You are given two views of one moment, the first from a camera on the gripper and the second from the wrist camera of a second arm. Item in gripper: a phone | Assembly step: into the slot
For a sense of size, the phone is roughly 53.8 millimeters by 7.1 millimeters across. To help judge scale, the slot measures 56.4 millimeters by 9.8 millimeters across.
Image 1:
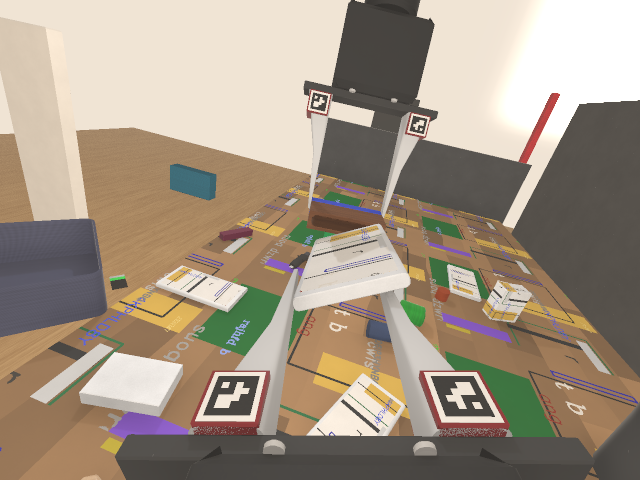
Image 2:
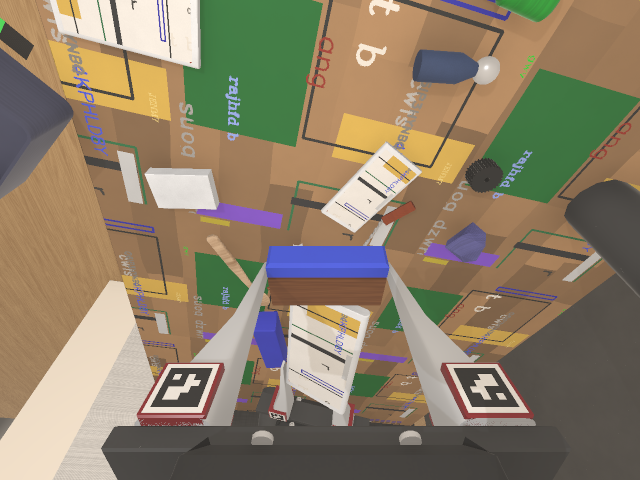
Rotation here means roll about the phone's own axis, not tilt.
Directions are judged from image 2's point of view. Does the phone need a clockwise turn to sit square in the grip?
No
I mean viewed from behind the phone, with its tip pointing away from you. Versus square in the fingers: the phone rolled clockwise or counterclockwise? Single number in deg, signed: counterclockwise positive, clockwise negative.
14.7
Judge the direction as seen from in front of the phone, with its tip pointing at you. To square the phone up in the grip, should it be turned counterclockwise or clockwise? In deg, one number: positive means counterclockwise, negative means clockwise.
14.7
